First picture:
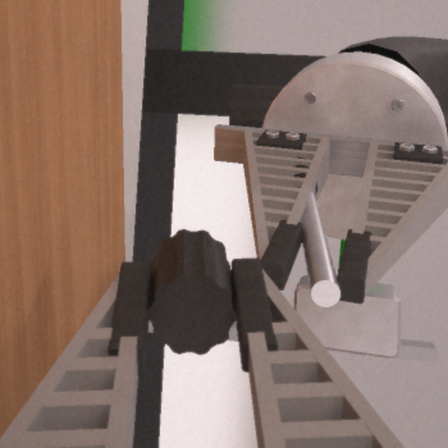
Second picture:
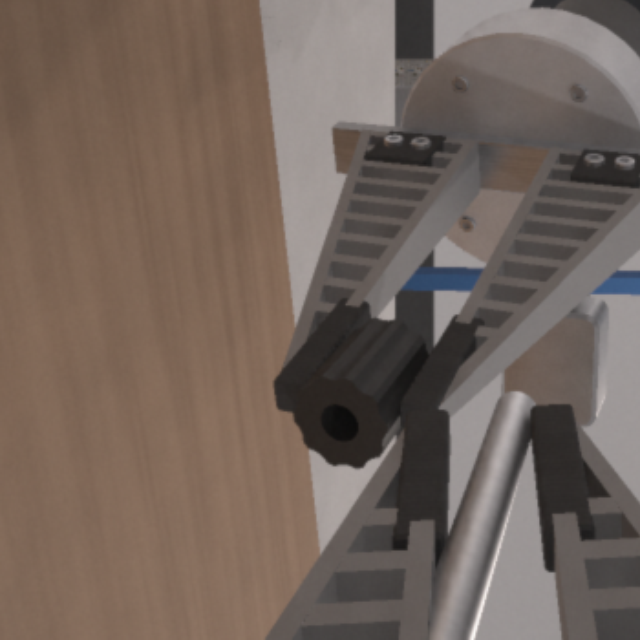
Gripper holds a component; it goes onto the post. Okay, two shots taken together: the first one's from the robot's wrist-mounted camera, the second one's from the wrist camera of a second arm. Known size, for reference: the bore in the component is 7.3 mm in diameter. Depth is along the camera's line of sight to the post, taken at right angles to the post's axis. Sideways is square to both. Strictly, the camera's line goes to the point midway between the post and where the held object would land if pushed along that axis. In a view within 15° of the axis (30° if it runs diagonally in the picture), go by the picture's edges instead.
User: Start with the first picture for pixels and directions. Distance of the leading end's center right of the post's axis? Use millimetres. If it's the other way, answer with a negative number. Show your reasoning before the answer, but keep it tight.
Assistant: Leading end at (191, 264), post at (325, 293)
Gap along the axis ≈ 2.8 mm
Pushed straight on, it lands at (192, 258)
Its miss has a component of 132.9 px left
Scale that way ≈ 4.15 px/mm
Offset = 132.9 / 4.15 = 32.0 mm
Answer: -32.0
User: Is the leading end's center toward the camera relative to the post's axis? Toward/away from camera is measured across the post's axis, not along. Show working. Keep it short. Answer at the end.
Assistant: Leading end at (191, 264), post at (325, 293)
Gap along the axis ≈ 2.8 mm
Pushed straight on, it lands at (192, 258)
Its miss has a component of 34.2 px toward the camera
Scale that way ≈ 3.84 px/mm
Offset = 34.2 / 3.84 = 8.9 mm
Answer: yes
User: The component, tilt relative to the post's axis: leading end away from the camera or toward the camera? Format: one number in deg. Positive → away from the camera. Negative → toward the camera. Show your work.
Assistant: Leading end at (191, 264)
20 mm back along its center line: (192, 310)
If it were straight, that would be at (182, 309)
The difference has a component of 0.5 px away from the camera
At about 4.42 px/mm, that's 0.5 / 4.42 = 0.1 mm
Its rear end leans asin(0.1 / 20) = 0° that way
Answer: 0
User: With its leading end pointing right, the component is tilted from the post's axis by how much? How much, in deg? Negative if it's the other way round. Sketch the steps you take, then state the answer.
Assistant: Leading end at (191, 264)
20 mm back along its center line: (192, 310)
If it were straight, that would be at (182, 309)
The difference has a component of 9.7 px right
At about 4.78 px/mm, that's 9.7 / 4.78 = 2.0 mm
Its rear end leans asin(2.0 / 20) = 6° that way, so its leading end points left
Answer: -6
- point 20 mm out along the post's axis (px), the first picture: (336, 342)
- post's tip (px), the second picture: (516, 410)
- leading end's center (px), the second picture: (339, 423)
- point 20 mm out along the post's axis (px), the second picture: (536, 348)
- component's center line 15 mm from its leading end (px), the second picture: (375, 378)
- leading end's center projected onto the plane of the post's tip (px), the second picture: (333, 432)
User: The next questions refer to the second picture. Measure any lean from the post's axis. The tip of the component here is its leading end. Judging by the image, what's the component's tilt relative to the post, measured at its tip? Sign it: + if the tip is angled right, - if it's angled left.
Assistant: -5°
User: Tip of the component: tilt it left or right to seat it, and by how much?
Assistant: Right by 5°
